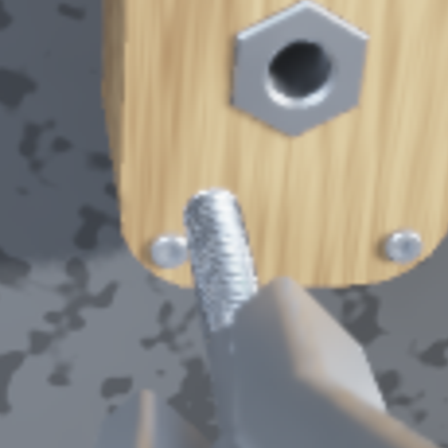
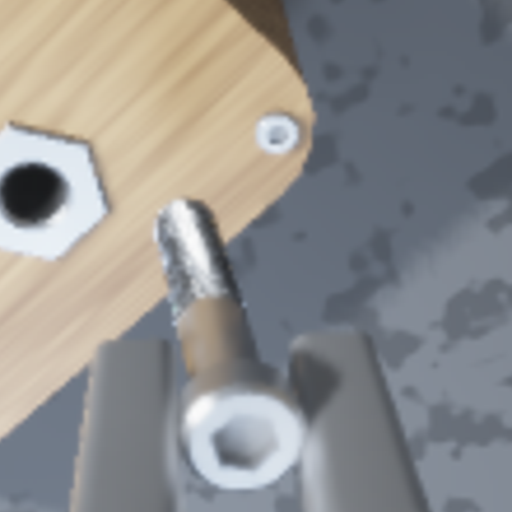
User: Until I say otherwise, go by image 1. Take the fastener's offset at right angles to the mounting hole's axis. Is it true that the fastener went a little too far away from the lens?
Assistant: Yes

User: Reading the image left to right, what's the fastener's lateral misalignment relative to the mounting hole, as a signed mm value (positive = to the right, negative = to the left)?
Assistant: -13 mm

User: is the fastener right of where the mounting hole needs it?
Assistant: no

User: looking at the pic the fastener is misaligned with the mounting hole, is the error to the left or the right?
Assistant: to the left

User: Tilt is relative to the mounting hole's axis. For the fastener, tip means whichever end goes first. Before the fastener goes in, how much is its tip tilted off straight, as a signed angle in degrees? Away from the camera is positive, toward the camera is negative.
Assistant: -4°

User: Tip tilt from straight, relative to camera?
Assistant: 4° toward the camera.

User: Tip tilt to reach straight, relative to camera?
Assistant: 4° away from the camera.
